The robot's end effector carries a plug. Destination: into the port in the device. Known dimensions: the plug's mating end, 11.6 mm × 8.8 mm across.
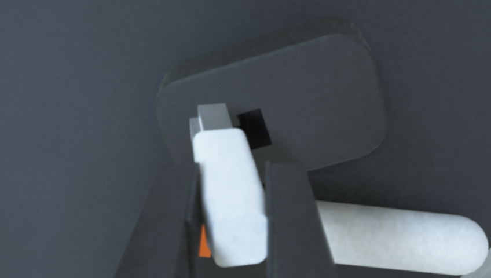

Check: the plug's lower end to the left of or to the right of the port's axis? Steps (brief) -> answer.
Tip at (212, 124), port at (254, 129)
Gap along the axis ≈ 14.8 mm
Pushed straight in, it lands at (215, 100)
Its miss has a component of 40.6 px to the left
Scale that way ≈ 3.65 px/mm
Offset = 40.6 / 3.65 = 11.1 mm
Answer: left

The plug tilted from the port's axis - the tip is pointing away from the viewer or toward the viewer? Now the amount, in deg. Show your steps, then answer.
If it were straight, the plug would be seen about 27° from end-on
It's seen about 28° from end-on
Its rear end leans 28 - 27 = 1° away from the viewer, so its tip points toward the viewer
Answer: 1 deg toward

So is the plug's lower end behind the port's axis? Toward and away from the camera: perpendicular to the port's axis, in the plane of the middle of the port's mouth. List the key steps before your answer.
Tip at (212, 124), port at (254, 129)
Gap along the axis ≈ 14.8 mm
Pushed straight in, it lands at (215, 100)
Its miss has a component of 27.4 px toward the viewer
Scale that way ≈ 3.29 px/mm
Offset = 27.4 / 3.29 = 8.3 mm
Answer: no

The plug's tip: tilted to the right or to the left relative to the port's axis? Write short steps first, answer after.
Tip at (212, 124)
30 mm back along its center line: (229, 193)
If it were straight, that would be at (203, 192)
The difference has a component of 25.6 px to the right
At about 4.98 px/mm, that's 25.6 / 4.98 = 5.1 mm
Its rear end leans asin(5.1 / 30) = 10° that way, so its tip points to the left
Answer: left

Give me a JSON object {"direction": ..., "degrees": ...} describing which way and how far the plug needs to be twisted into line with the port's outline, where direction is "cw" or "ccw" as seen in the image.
{"direction": "ccw", "degrees": 17}

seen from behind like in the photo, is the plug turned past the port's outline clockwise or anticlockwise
clockwise

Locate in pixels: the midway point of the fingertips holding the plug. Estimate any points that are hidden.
(233, 192)

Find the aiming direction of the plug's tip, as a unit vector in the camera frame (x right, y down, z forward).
[-0.16, -0.48, 0.86]

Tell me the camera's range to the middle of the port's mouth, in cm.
15.7 cm

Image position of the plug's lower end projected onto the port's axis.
(255, 156)
